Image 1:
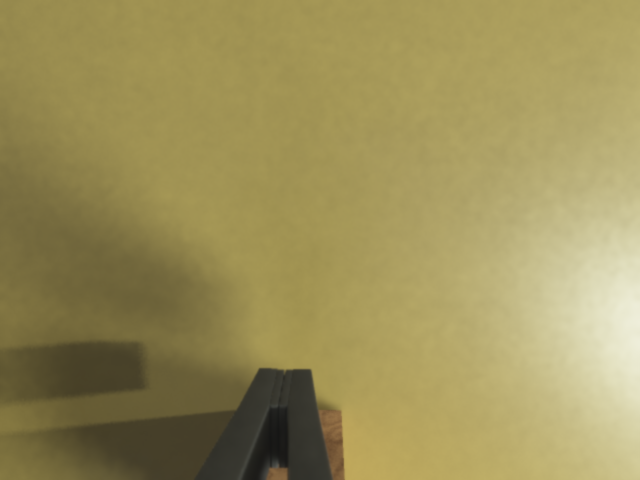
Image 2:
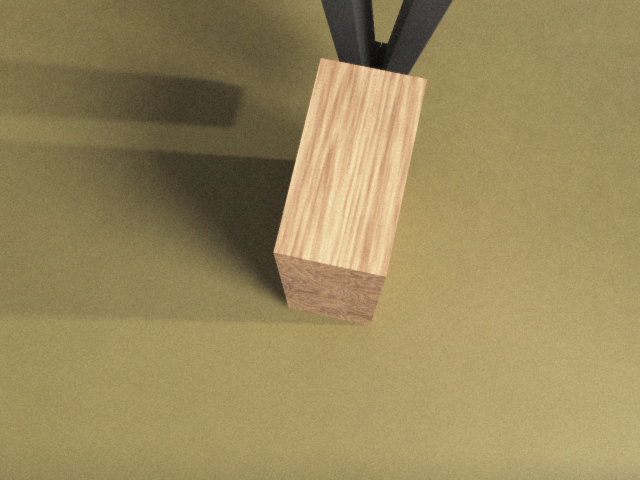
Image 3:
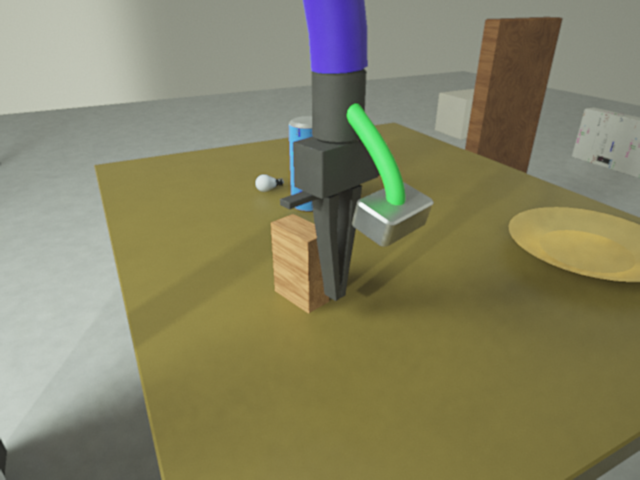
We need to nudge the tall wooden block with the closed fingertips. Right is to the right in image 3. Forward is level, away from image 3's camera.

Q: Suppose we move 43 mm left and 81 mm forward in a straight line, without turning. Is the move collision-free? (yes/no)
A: no
